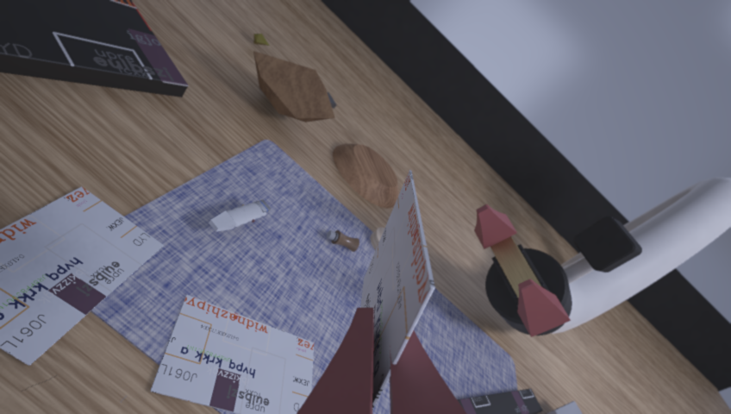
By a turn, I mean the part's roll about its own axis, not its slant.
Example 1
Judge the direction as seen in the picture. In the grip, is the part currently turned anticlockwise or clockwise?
clockwise
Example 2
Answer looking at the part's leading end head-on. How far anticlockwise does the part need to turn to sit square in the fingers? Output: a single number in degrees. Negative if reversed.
-21
